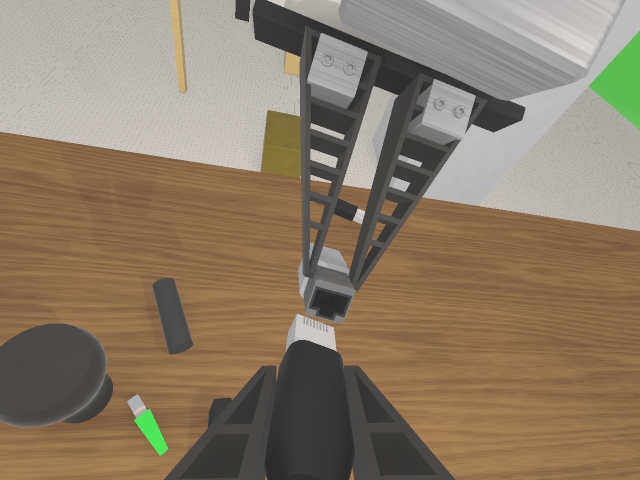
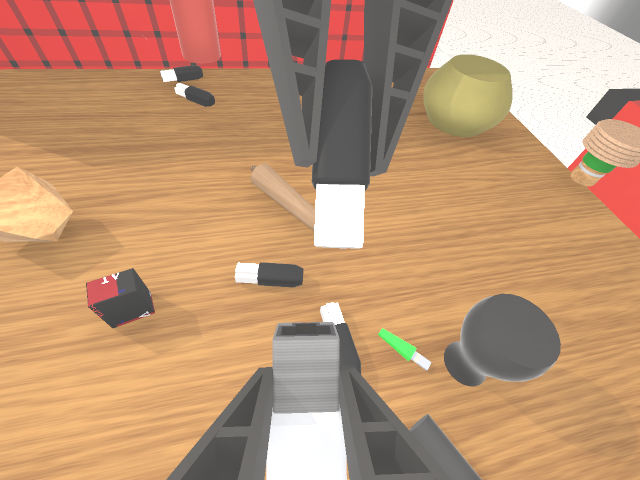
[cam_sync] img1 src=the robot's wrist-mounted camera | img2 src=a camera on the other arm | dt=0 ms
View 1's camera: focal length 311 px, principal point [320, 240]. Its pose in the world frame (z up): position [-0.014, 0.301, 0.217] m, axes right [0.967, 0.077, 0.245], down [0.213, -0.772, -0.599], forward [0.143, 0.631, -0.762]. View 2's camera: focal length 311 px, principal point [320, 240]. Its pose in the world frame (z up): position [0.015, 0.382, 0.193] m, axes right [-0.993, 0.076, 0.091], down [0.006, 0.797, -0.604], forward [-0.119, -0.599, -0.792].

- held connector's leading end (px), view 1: [311, 329]
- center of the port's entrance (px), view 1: [330, 302]
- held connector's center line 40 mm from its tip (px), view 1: [309, 465]
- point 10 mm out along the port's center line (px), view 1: [334, 315]
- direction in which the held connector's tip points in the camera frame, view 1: [-0.02, -0.30, 0.95]
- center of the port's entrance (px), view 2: [306, 330]
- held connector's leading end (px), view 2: [338, 247]
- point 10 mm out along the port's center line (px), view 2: [305, 288]
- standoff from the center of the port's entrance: 20.0 mm
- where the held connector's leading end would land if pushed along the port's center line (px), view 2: [338, 328]
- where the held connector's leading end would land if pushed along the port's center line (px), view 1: [307, 299]

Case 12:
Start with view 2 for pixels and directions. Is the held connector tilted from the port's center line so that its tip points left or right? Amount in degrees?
left, 3°

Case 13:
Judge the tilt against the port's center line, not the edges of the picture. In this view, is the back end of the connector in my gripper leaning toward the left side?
No

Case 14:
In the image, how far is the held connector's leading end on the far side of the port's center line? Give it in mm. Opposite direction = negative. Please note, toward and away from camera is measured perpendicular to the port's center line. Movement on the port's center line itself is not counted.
1.7

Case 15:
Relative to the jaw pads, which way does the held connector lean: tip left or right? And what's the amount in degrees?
0°

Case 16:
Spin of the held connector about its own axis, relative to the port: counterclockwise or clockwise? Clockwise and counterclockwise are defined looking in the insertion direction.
clockwise

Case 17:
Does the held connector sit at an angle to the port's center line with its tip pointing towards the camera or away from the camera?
towards

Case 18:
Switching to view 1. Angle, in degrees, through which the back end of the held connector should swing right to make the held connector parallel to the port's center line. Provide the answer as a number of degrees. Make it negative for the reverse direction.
4

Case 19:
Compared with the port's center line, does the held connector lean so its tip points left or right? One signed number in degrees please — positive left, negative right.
-4
